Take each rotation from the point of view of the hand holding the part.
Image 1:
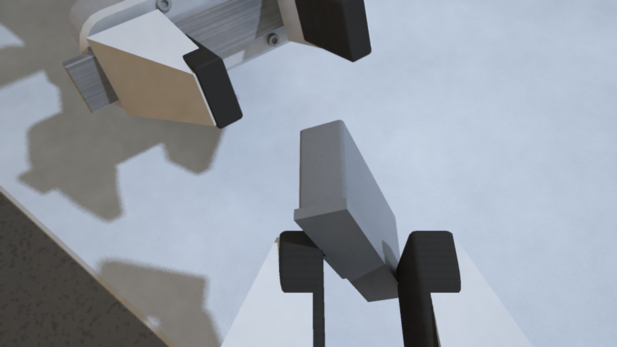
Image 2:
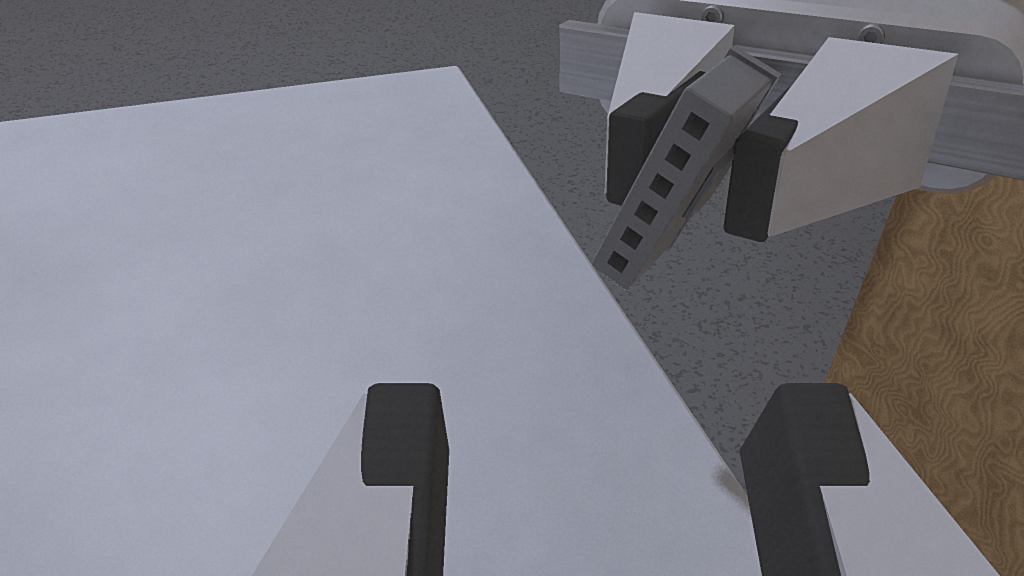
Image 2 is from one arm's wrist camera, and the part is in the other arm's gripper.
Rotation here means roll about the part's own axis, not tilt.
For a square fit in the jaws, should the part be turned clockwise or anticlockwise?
Clockwise
